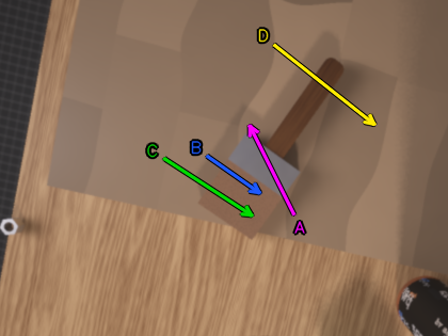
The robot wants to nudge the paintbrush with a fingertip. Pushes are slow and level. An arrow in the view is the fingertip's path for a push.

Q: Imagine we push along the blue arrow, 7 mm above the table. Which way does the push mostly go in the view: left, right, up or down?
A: right

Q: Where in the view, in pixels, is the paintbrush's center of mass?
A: [268, 160]

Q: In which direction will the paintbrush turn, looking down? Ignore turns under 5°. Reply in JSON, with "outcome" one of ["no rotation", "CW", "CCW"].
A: {"outcome": "CCW"}
